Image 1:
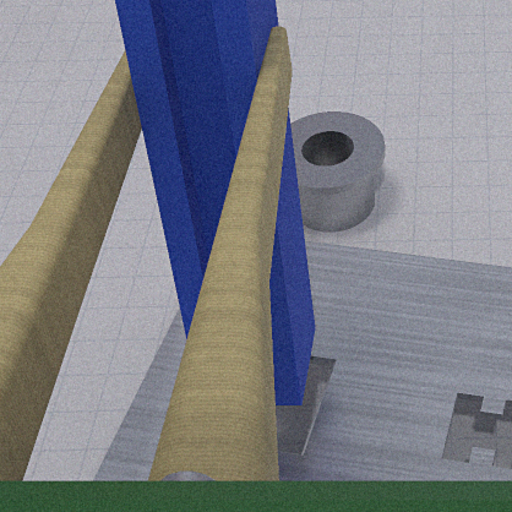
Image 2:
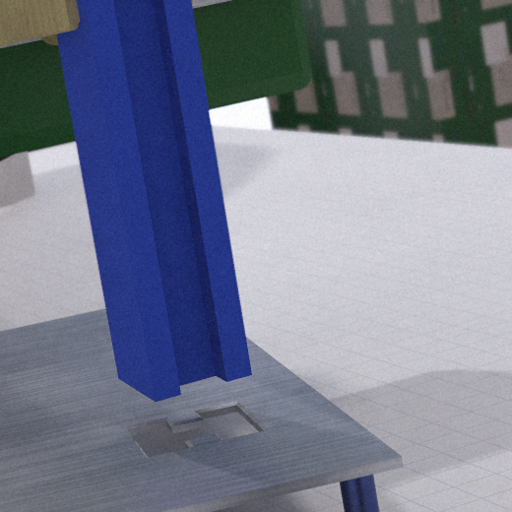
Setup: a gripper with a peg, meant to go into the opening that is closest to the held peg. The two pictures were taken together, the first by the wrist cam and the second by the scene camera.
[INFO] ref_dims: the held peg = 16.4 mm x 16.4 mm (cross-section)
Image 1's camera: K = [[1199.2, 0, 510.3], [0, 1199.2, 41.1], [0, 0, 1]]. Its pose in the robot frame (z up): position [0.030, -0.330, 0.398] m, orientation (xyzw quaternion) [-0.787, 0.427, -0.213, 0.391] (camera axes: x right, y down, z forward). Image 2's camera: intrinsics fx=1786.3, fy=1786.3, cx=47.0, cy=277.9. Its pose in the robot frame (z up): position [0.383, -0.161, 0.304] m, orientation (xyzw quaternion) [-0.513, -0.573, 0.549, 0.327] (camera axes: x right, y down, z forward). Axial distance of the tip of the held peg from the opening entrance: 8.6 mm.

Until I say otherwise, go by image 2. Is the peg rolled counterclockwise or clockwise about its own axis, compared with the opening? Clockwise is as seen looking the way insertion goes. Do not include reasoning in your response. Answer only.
Counterclockwise
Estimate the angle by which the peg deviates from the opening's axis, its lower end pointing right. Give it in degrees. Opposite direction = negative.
-1
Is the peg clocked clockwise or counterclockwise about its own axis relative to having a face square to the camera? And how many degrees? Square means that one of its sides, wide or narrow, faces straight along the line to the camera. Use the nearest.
20 deg counterclockwise
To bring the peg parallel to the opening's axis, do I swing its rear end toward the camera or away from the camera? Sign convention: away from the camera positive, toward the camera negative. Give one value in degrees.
3
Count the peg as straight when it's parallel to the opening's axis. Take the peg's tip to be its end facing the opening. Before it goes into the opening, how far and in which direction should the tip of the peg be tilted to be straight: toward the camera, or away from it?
3° toward the camera
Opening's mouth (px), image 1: (265, 397)
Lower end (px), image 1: (259, 365)
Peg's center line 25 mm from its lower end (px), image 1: (242, 257)
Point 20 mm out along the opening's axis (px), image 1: (250, 321)
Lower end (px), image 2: (183, 376)
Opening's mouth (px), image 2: (193, 428)
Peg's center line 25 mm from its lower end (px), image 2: (157, 225)
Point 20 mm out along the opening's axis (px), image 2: (172, 307)
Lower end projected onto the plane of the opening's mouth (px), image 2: (193, 428)
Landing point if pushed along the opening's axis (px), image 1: (266, 397)
